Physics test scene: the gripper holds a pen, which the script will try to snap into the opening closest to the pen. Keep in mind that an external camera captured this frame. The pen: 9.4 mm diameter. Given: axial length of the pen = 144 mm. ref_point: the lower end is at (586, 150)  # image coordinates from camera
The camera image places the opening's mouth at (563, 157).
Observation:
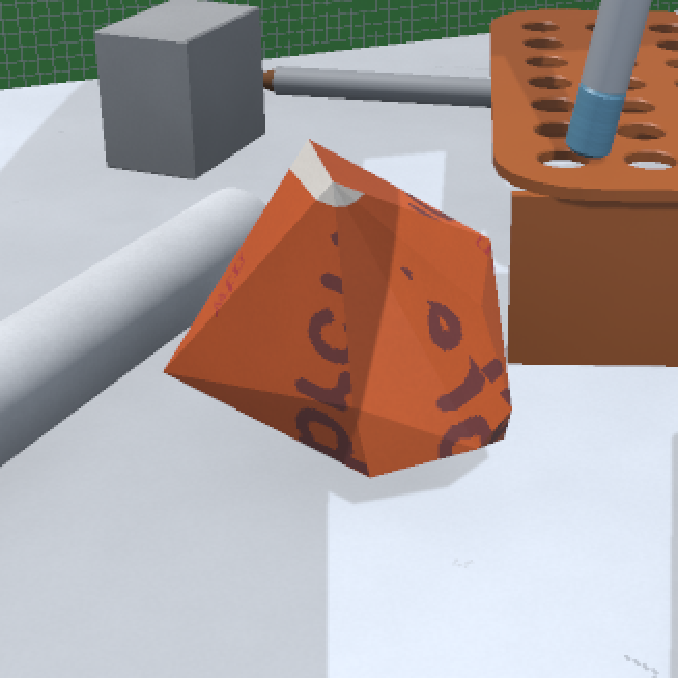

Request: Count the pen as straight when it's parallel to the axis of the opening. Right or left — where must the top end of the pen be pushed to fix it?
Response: It must be pushed to the left.
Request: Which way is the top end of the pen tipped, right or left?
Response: It's tipped right.
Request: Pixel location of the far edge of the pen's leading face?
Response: (587, 143)
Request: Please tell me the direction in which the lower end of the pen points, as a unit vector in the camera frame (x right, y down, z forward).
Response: [-0.20, 0.89, 0.41]
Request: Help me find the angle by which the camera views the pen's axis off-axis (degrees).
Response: 68
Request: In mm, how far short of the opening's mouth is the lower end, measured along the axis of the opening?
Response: 2.3 mm
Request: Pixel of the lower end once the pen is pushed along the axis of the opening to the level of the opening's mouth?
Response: (586, 161)
